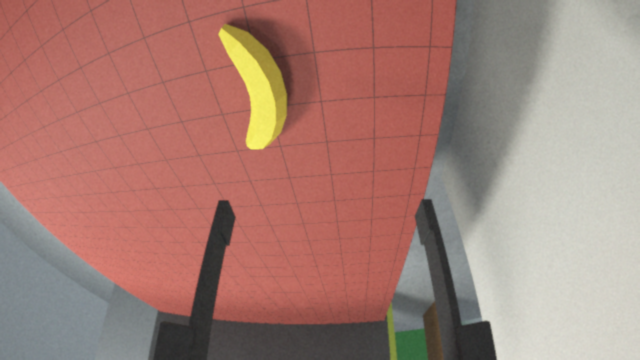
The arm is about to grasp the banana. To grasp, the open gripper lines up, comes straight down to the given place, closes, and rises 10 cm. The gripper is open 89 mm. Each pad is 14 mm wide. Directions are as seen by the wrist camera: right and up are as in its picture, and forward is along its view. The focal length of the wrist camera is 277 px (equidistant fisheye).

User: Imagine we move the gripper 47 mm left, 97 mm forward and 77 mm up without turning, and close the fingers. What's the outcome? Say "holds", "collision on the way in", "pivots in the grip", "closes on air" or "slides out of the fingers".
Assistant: holds

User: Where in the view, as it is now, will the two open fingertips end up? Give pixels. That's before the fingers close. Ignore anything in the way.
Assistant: [217, 108] and [319, 103]

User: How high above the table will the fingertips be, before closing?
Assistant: 9 mm

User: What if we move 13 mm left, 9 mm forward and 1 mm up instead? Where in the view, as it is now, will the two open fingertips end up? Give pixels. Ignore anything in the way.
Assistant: [215, 204] and [388, 205]

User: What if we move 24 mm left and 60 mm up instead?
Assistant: [192, 90] and [367, 83]
